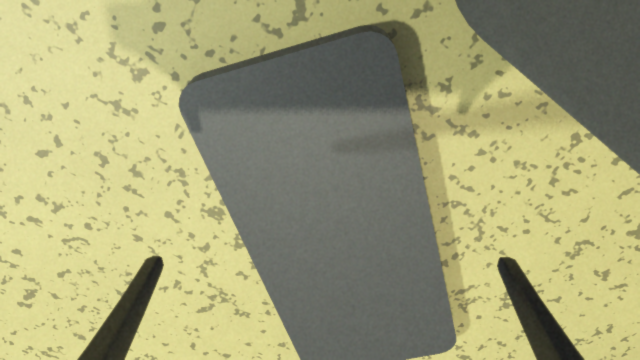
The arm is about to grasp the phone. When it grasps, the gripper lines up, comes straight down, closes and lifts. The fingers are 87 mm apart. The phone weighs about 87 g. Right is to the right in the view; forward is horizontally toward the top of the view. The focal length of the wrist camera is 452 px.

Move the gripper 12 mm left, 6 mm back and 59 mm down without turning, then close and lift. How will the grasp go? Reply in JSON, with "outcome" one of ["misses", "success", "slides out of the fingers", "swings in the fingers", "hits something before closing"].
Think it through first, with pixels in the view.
Open fingertips: (182, 168) and (412, 168)
Their height above the table: 4 mm
Way in: a finger hits the phone at (421, 170).
Answer: {"outcome": "hits something before closing"}

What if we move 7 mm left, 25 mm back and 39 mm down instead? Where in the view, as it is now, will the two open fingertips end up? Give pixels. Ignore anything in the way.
(190, 241) and (430, 242)

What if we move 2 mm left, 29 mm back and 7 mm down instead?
(181, 319) and (465, 320)

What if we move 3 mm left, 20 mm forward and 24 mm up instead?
(92, 266) and (546, 267)
